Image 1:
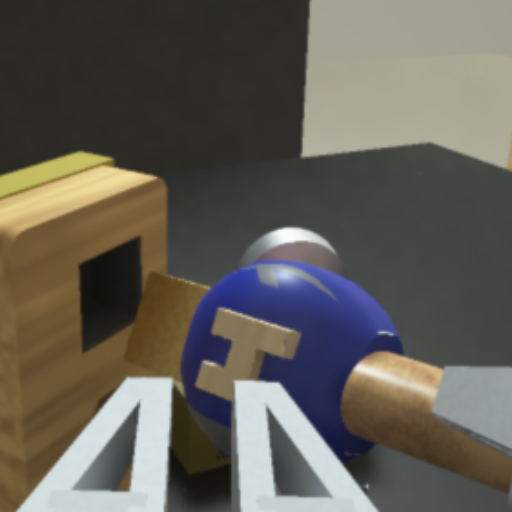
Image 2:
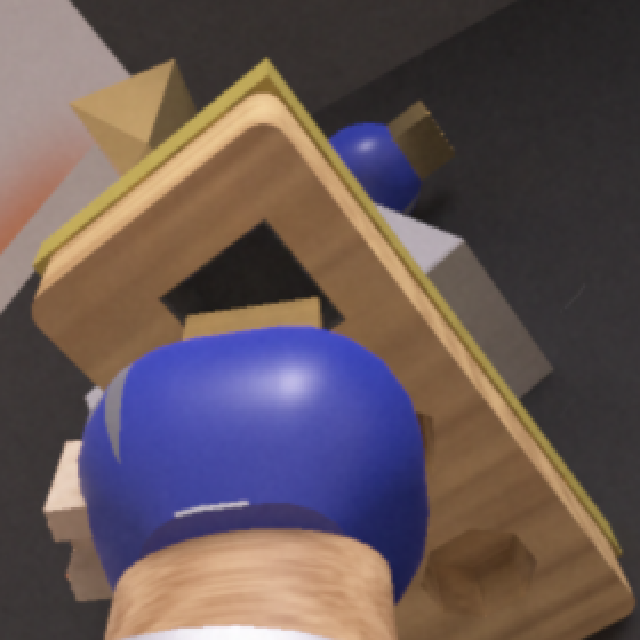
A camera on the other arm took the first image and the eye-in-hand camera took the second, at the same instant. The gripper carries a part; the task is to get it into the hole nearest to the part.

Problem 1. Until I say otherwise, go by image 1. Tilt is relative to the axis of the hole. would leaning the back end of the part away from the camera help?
yes

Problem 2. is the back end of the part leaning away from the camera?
no

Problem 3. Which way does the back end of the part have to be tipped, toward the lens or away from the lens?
Away from the lens

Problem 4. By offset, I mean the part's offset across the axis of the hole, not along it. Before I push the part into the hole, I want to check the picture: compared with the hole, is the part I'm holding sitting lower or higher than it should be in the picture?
lower

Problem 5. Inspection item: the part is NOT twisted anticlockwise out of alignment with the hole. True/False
True

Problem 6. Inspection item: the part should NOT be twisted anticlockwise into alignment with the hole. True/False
False

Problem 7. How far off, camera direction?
1.1 mm too far from the camera.

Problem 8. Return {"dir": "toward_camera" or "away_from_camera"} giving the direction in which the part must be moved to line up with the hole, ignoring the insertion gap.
{"dir": "toward_camera"}
